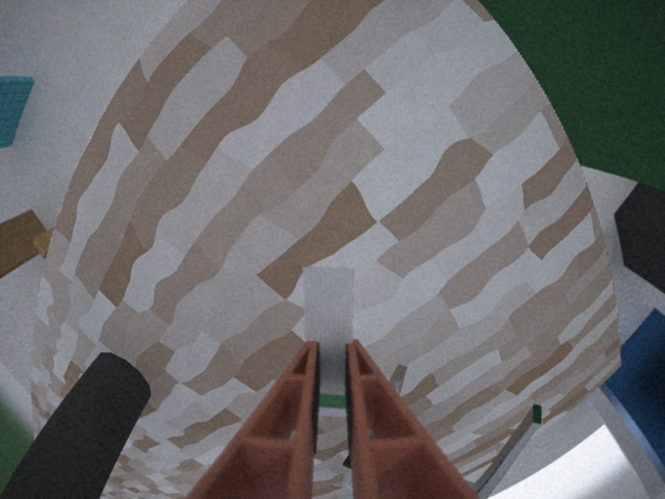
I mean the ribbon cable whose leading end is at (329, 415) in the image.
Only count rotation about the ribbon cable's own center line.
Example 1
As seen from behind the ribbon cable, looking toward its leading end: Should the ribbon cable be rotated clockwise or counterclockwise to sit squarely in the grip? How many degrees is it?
Counterclockwise, 7°

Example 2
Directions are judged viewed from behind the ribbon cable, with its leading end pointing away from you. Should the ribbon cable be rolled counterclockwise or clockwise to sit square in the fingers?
Counterclockwise

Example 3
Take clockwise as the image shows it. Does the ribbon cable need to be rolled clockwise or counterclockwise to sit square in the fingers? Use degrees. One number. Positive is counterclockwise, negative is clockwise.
7
